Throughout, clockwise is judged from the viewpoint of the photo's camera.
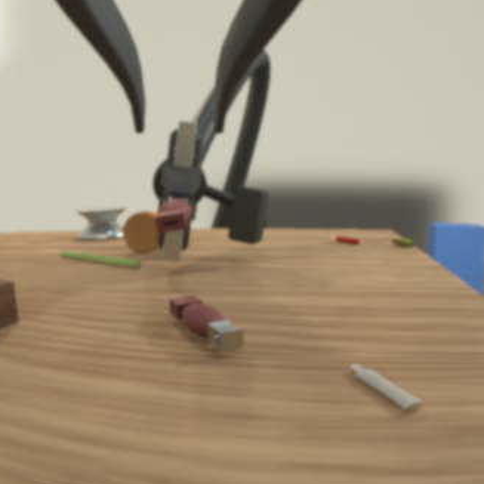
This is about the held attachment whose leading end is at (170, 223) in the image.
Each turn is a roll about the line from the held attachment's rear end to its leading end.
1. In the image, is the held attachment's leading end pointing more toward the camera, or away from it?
toward

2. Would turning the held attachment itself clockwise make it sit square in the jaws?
yes
